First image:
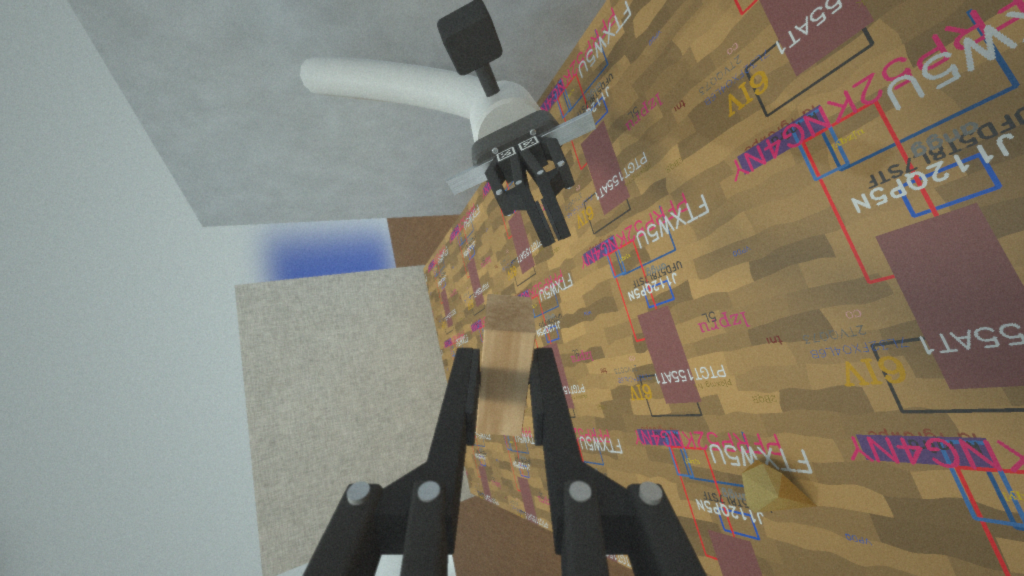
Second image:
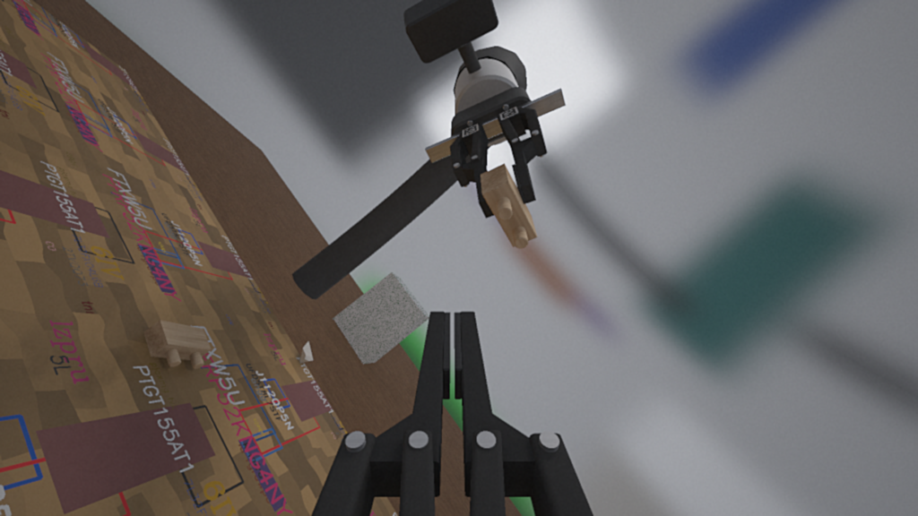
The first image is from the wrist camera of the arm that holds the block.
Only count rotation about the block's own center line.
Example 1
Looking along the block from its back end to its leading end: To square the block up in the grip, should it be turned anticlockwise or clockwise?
Anticlockwise
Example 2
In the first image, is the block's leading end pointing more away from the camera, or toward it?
Away
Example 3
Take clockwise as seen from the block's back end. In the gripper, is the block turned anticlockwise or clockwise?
Clockwise
